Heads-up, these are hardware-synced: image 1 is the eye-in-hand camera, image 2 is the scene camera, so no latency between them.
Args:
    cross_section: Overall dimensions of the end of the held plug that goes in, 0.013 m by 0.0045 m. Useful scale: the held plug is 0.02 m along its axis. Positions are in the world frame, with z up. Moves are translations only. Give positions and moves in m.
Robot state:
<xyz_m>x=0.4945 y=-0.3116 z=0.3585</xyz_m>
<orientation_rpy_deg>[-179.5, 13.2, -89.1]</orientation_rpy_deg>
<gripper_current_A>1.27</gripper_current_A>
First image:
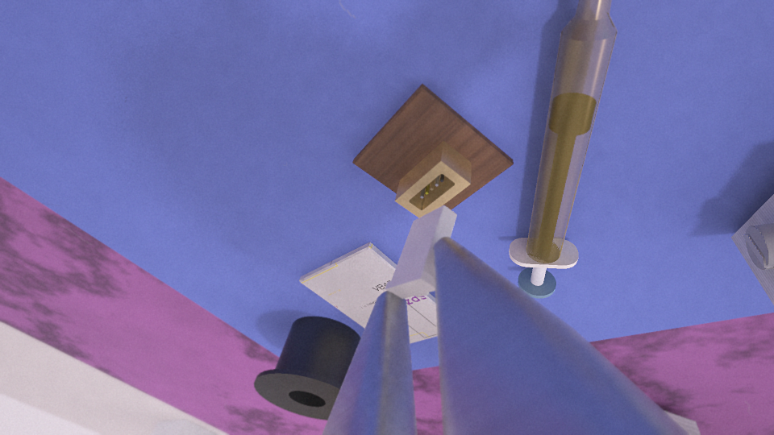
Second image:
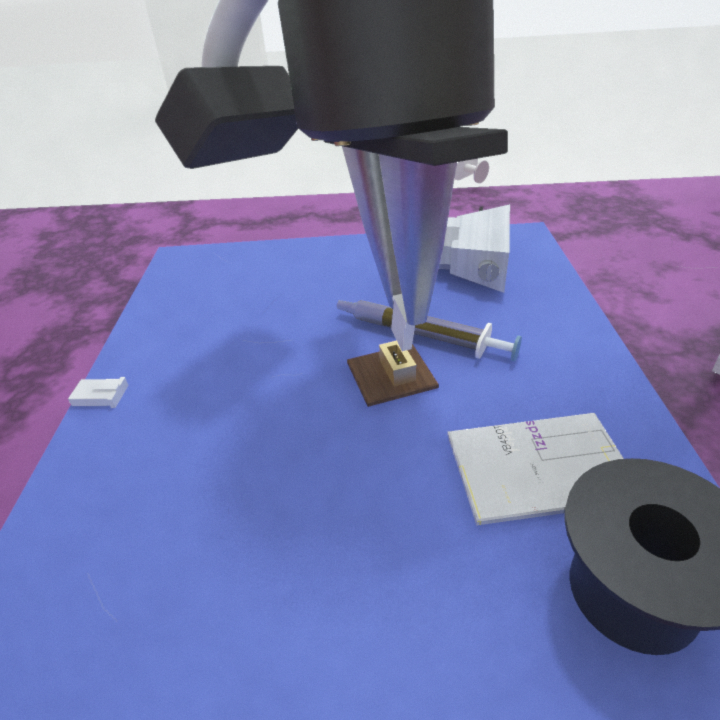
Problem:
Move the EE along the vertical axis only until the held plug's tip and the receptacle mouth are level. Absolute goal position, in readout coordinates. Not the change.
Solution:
x=0.4945 y=-0.3116 z=0.3506

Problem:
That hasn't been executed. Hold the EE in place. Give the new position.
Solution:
x=0.4945 y=-0.3116 z=0.3585

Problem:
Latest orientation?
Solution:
[-179.5, 13.2, -89.1]
